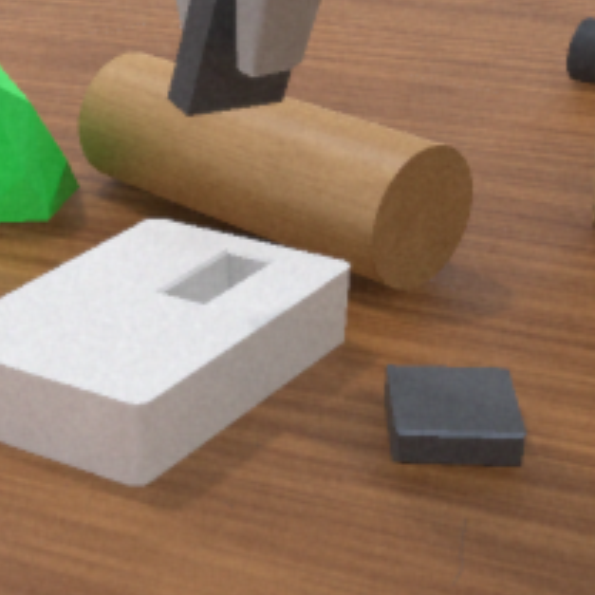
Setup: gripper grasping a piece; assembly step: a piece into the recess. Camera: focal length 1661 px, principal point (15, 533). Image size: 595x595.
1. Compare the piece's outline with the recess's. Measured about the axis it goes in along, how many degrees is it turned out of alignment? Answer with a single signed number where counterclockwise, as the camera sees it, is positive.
-22 degrees

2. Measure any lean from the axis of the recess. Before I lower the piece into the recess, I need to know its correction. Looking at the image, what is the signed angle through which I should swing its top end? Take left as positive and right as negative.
12°

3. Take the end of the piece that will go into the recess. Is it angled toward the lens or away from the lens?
Away from the lens

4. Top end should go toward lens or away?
away
